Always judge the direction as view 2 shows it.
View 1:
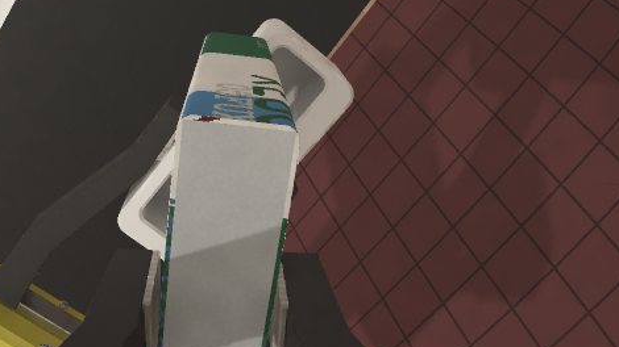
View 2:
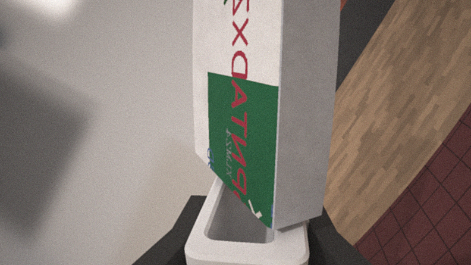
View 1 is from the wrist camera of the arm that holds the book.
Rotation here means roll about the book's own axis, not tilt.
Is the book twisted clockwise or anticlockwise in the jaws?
clockwise

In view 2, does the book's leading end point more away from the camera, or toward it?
away
